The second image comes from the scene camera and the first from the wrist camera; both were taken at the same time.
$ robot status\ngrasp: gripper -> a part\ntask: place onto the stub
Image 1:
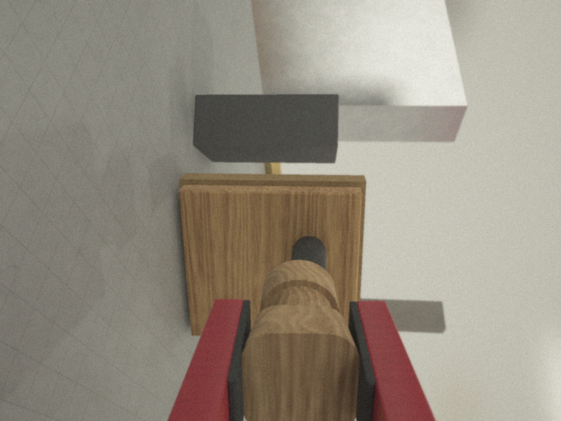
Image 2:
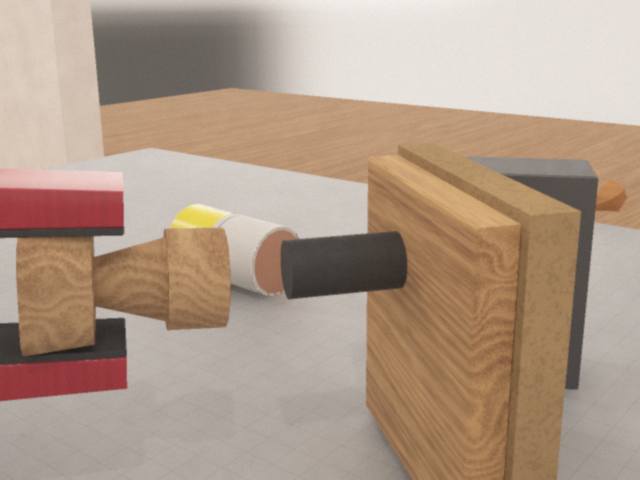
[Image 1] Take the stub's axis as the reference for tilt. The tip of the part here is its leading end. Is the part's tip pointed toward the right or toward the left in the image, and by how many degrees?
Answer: Toward the left, 3°
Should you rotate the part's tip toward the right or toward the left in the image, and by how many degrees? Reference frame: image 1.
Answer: Toward the right, 3°
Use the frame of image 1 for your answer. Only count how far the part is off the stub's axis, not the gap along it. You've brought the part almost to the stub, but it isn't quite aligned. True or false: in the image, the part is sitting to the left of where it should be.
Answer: True
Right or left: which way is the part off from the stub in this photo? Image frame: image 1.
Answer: It's off to the left.
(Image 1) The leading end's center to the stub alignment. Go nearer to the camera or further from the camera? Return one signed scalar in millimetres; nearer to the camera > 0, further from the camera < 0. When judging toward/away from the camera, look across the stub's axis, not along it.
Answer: -4.7
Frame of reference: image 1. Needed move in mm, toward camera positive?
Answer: -4.7 mm
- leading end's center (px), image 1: (298, 292)
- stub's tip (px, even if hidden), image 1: (306, 283)
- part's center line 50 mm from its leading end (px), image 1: (300, 385)
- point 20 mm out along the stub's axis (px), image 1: (304, 309)
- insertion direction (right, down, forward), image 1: [0.09, -0.33, 0.94]
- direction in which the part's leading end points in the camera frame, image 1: [0.03, -0.33, 0.94]
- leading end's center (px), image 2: (223, 277)
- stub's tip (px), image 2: (286, 269)
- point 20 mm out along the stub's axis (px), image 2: (211, 276)
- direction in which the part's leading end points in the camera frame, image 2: [0.97, -0.02, 0.25]
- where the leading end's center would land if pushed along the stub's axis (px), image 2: (282, 271)
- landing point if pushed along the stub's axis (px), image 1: (301, 272)
